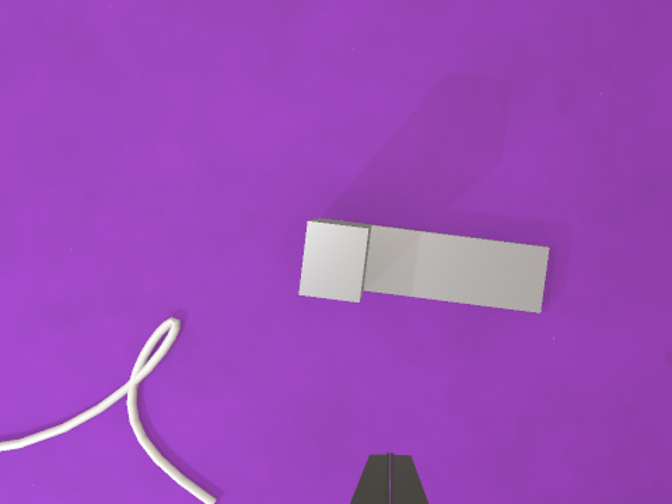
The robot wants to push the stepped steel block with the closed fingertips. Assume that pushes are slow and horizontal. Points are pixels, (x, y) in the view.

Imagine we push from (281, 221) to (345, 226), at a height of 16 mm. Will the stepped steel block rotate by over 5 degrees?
Yes

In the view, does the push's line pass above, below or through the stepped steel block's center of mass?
Above it

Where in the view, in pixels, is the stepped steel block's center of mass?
(384, 261)

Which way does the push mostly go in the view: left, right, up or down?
right
